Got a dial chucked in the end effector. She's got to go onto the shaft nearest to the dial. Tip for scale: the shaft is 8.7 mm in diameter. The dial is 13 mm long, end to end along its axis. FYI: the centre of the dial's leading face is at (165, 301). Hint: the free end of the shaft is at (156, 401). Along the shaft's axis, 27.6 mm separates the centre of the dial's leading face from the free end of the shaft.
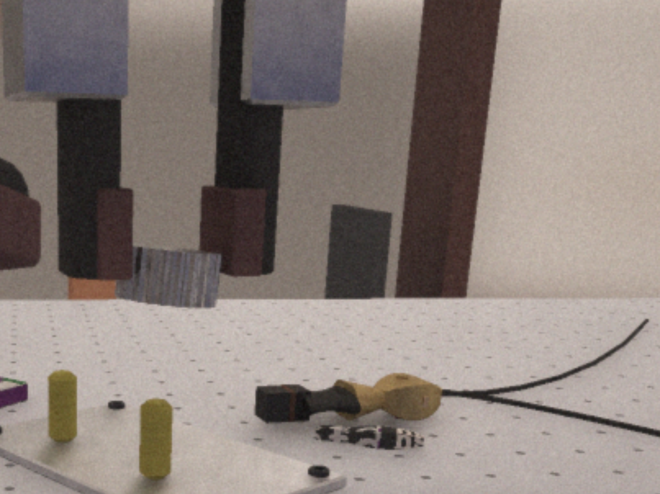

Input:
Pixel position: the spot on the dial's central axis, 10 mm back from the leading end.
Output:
(169, 261)
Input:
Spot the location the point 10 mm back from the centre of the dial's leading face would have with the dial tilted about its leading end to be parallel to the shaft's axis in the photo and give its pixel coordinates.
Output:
(166, 261)
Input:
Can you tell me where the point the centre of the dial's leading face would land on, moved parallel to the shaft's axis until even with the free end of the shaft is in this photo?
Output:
(162, 405)
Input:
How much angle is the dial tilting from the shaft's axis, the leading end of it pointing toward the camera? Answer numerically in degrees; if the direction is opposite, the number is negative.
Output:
3
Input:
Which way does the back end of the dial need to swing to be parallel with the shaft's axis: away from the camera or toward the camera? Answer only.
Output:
toward
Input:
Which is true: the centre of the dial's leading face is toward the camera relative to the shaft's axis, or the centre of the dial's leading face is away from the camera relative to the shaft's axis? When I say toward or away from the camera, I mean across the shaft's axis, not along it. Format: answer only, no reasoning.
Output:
toward
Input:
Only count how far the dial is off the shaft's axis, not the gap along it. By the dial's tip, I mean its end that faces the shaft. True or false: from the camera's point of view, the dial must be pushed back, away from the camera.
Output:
True
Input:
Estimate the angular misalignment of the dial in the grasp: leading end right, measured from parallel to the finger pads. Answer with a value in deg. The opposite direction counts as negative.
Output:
-6
